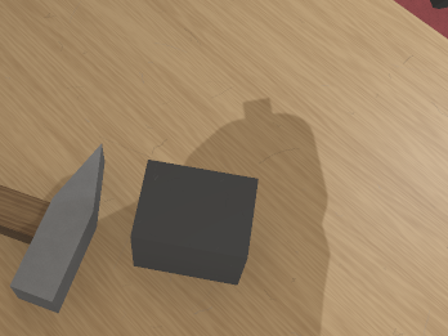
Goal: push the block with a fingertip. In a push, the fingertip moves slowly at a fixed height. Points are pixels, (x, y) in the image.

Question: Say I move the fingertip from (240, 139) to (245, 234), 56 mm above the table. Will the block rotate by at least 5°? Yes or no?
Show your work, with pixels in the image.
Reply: In the image, it goes mostly down.
The center of mass is at (193, 223). Projected to the push's height, it's at (195, 211).
The push's line passes right of the center of mass.
Pushing down, right of the center of mass, turns it clockwise.
Answer: Yes
